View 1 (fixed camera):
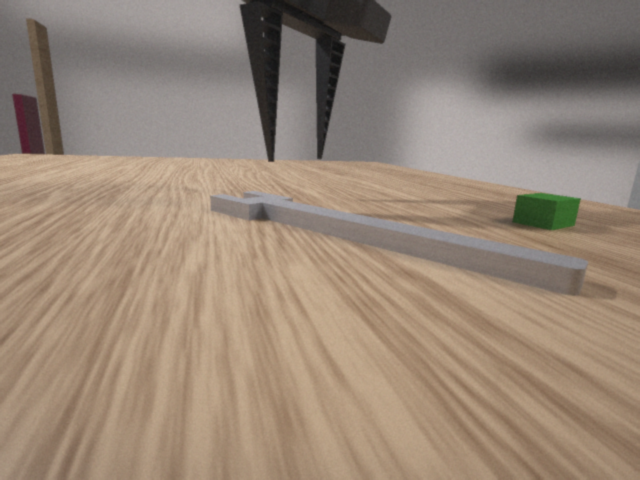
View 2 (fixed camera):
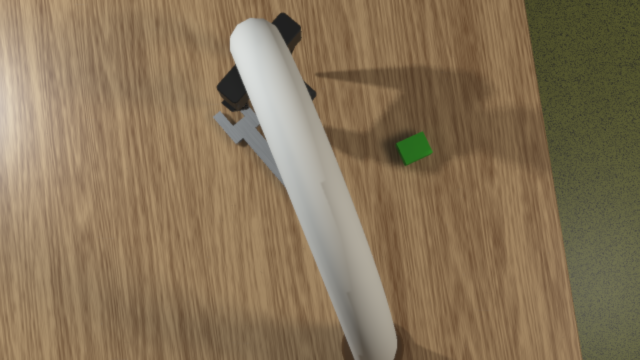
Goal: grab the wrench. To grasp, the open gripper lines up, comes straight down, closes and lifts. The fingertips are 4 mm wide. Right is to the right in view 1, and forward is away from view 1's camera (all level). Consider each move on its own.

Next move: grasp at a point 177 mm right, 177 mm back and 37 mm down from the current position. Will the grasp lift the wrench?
No.

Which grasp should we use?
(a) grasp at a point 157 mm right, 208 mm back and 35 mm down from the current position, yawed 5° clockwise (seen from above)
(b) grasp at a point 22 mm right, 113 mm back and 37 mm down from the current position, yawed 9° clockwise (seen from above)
(b)

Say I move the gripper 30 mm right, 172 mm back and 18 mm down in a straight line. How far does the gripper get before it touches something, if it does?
All the way

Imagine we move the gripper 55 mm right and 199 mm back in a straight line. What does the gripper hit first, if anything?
Nothing

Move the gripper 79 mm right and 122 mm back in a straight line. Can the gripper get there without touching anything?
Yes.
